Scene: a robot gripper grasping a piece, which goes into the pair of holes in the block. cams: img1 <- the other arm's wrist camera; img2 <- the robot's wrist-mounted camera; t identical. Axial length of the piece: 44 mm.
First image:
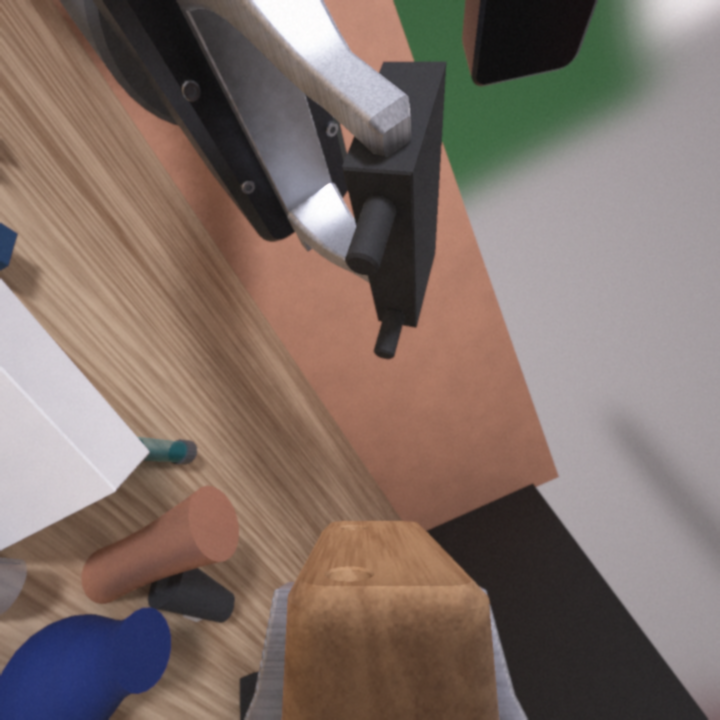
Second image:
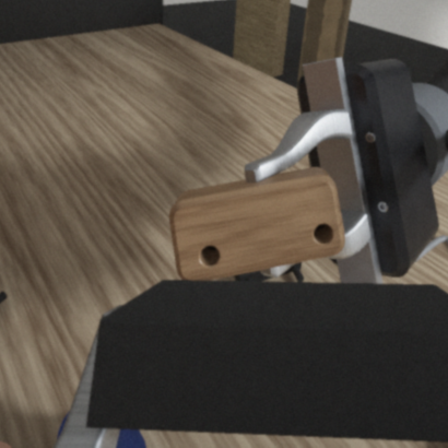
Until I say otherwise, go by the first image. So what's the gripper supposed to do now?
Swing the piece's tail end 16° to the left and 4° toward the viewer, pivoting on its leading end. Turn it 10° anticlockwise, as seen from its tail end. Shift the piece 5.1 mm to the left and 6.8 mm away from the viewer. Then push it straight in.

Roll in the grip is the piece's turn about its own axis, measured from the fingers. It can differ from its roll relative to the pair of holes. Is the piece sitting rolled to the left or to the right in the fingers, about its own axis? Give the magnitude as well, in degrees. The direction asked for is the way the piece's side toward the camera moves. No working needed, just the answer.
0°
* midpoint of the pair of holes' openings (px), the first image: (352, 544)
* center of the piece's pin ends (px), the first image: (374, 321)
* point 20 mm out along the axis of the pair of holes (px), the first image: (352, 448)
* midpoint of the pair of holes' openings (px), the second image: (266, 245)
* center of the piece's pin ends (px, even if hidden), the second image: (297, 299)
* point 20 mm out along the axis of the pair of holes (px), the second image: (268, 270)
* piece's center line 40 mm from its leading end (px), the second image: (296, 367)
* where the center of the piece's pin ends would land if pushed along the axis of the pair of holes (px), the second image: (283, 227)
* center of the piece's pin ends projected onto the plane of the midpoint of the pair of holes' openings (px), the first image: (377, 552)
